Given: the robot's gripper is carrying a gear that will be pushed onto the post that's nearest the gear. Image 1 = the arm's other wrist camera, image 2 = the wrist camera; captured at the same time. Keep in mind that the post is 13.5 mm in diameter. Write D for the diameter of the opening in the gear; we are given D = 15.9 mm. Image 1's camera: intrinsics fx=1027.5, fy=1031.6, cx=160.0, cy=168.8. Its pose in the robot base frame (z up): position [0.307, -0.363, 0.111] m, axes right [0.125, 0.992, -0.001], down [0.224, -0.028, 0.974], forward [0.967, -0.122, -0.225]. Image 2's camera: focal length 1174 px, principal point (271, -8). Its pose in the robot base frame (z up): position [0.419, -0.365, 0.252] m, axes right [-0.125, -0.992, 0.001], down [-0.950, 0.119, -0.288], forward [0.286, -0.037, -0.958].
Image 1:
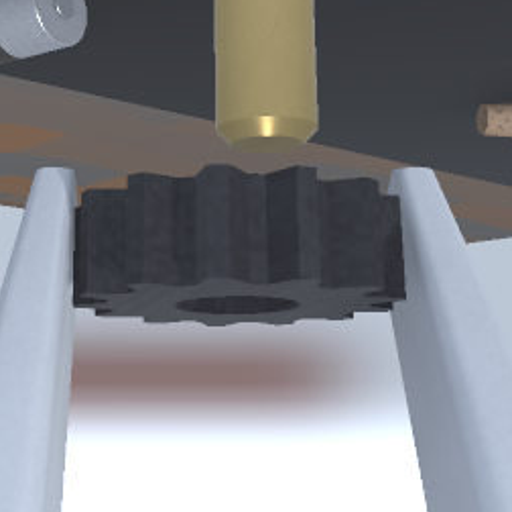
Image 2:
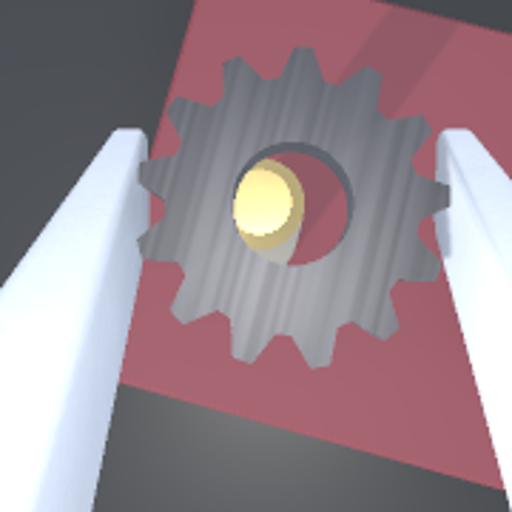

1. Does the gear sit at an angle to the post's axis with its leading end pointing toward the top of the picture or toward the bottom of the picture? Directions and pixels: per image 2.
Up
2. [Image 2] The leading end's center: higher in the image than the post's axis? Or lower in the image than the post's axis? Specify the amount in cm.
Lower, 0.21 cm
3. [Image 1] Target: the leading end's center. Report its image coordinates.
(235, 207)
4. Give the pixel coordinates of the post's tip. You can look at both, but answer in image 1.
(267, 144)
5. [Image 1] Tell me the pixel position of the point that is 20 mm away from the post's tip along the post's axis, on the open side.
(270, 297)
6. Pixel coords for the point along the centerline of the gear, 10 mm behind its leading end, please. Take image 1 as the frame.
(236, 285)
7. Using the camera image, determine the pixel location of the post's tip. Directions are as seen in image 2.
(259, 201)
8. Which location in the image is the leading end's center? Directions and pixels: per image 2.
(291, 209)
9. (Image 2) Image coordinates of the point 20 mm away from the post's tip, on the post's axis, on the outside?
(257, 183)
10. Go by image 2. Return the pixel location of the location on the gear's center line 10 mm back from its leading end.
(292, 204)
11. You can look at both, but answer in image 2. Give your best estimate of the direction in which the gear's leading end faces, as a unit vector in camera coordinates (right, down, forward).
[0.00, 0.24, 0.97]
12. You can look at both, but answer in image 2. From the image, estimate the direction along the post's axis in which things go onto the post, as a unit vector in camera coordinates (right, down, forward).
[0.00, 0.29, 0.96]
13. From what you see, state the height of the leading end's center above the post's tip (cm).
0.89 cm
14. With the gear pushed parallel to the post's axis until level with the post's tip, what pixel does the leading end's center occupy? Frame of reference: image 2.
(290, 215)
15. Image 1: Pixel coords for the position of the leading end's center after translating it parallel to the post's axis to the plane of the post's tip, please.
(234, 140)
